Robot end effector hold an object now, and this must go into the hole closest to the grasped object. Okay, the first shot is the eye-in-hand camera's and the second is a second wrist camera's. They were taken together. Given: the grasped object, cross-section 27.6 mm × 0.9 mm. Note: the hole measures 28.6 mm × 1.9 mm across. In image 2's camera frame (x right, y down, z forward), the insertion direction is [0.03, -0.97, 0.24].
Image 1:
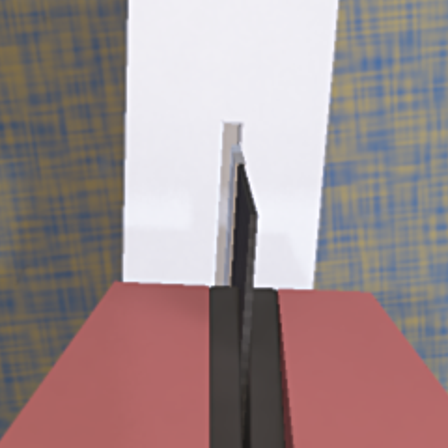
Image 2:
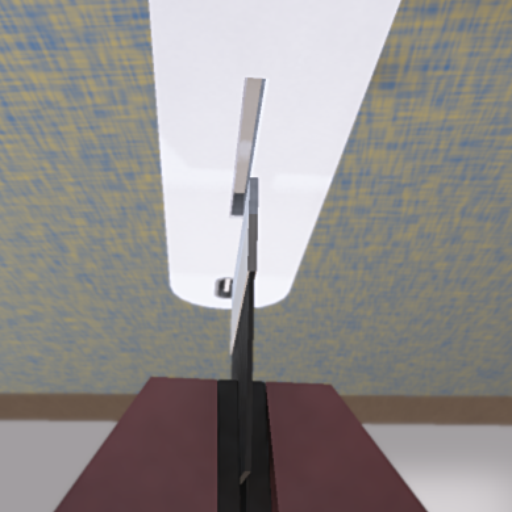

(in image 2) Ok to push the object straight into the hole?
Yes. It's lined up and straight, so slide it straight in.
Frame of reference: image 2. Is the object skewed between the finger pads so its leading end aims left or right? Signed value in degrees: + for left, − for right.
0
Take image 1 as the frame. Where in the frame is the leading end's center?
(228, 279)
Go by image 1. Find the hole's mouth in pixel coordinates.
(224, 250)
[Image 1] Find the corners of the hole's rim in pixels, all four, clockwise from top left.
(223, 123), (240, 124), (226, 367), (210, 366)
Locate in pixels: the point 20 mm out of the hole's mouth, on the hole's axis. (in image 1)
(231, 309)
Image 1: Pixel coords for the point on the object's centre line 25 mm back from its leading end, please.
(239, 377)
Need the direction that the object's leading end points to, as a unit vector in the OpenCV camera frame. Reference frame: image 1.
[-0.04, -0.32, 0.94]
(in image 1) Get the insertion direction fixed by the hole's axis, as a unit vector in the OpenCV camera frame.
[-0.04, -0.32, 0.94]
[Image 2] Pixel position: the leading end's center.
(243, 241)
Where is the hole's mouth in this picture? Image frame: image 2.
(245, 160)
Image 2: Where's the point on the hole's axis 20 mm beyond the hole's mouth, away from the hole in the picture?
(241, 313)
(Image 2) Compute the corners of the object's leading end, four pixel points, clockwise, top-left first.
(249, 178), (258, 179), (238, 285), (232, 285)
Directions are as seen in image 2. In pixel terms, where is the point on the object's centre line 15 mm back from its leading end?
(240, 361)
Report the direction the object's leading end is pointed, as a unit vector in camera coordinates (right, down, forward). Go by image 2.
[0.03, -0.97, 0.24]
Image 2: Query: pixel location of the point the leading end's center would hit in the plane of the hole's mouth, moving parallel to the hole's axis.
(245, 160)
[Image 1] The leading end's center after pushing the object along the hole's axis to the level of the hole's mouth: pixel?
(224, 250)
